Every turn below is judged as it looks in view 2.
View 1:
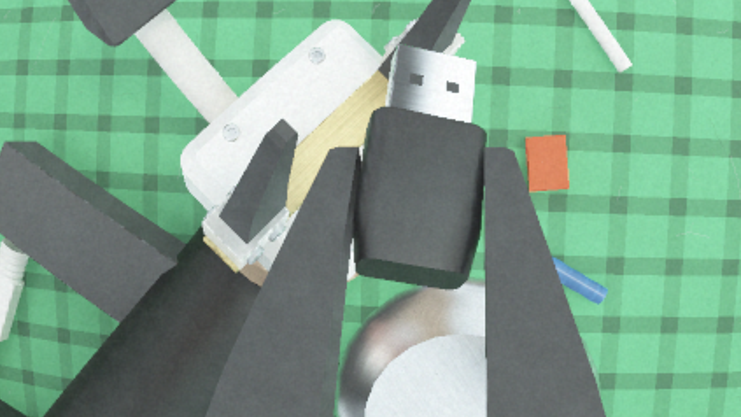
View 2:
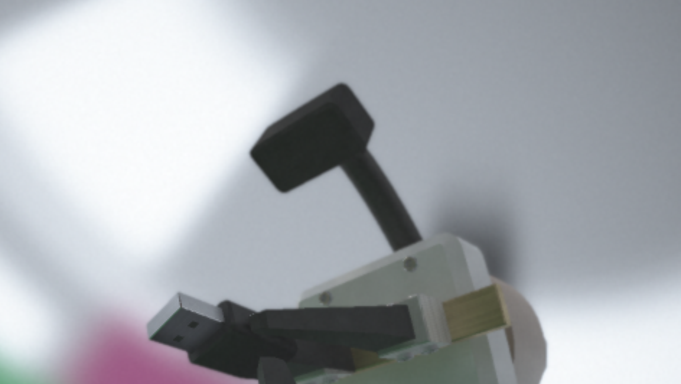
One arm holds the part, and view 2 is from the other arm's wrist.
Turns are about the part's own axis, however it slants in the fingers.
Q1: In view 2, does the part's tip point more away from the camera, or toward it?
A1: Toward

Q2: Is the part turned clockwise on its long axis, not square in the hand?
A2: No
